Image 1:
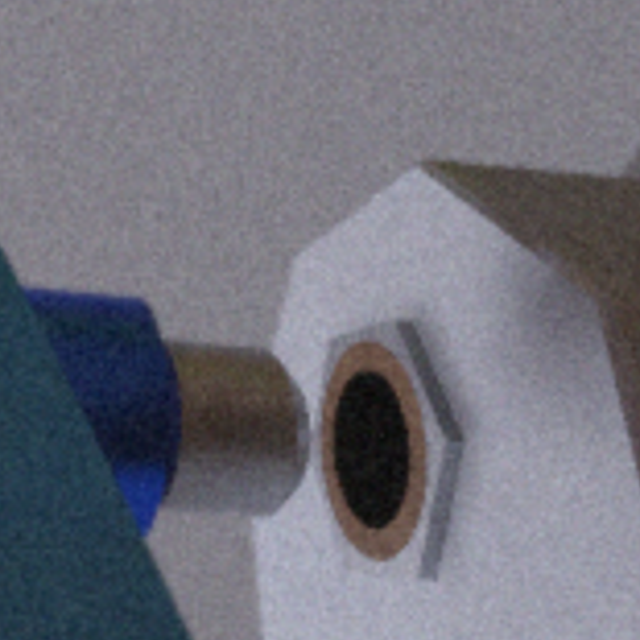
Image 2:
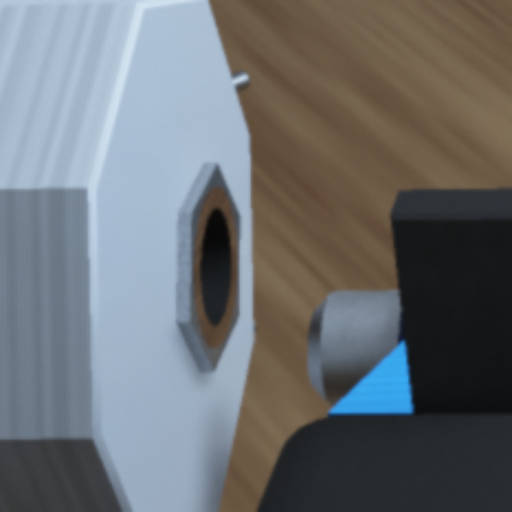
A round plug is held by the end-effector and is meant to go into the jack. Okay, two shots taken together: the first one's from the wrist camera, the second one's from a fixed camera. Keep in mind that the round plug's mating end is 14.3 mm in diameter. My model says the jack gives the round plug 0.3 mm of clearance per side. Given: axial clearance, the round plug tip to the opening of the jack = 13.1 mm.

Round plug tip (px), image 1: (285, 433)
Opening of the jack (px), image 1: (369, 447)
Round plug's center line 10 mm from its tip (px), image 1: (174, 423)
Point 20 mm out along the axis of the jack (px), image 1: (169, 432)
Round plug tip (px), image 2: (316, 349)
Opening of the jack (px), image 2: (216, 266)
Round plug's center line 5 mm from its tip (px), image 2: (355, 348)
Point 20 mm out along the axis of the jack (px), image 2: (370, 264)
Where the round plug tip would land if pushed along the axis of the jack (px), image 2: (214, 350)
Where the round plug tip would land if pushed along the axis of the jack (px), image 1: (428, 444)
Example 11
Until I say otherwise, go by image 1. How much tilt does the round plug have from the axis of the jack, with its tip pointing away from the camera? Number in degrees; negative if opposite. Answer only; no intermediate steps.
-0.5
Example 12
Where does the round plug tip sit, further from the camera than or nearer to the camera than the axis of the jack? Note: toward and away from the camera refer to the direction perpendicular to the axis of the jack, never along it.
Nearer
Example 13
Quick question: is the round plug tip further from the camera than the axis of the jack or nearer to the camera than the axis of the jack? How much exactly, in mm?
Nearer, 10.5 mm
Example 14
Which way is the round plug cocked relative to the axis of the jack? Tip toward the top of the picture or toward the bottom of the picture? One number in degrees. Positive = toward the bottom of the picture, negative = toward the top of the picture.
0.8
